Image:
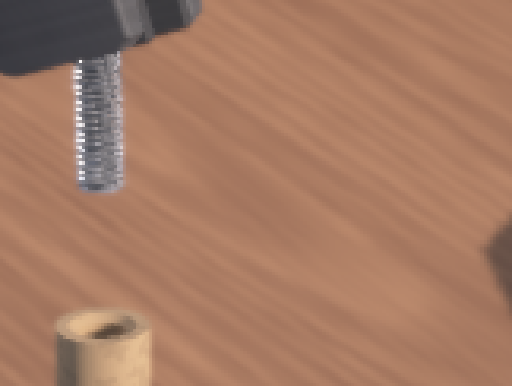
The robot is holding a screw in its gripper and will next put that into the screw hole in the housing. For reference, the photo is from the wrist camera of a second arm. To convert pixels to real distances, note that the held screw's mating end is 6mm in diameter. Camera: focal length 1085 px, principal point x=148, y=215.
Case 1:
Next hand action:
Swing the screw's tail end 4° to the far side, pivoting on its tip. Shift the screw 3 mm to the near side. Then guide it straight in.
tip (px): x=100, y=186
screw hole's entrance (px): x=102, y=324
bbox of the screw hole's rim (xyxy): [76, 315, 128, 334]
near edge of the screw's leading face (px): x=100, y=194
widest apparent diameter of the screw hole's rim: 52 px
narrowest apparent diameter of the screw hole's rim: 19 px
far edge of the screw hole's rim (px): x=102, y=315
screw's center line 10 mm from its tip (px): x=98, y=106
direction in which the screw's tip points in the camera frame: [0.01, 0.94, 0.35]
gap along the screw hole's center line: 17 mm
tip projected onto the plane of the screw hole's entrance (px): x=102, y=314
